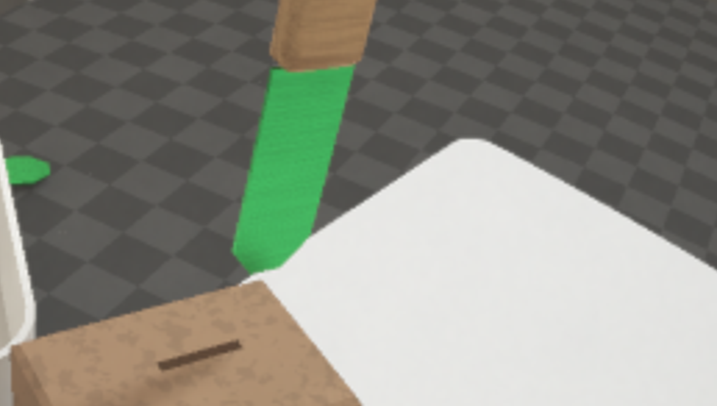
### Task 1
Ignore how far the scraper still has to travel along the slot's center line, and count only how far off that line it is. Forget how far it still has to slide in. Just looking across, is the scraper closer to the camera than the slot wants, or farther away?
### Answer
farther away
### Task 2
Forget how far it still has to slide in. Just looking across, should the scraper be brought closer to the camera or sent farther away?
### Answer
closer
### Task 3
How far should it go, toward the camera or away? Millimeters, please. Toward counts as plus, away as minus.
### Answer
+8.3 mm
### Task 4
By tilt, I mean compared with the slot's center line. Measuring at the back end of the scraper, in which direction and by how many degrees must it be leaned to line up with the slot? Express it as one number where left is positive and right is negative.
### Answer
+3°
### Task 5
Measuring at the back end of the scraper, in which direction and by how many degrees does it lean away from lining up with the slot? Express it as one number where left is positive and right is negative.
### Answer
-3°
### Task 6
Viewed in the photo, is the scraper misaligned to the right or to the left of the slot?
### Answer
Right
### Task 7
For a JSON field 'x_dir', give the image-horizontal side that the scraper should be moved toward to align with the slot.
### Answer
left
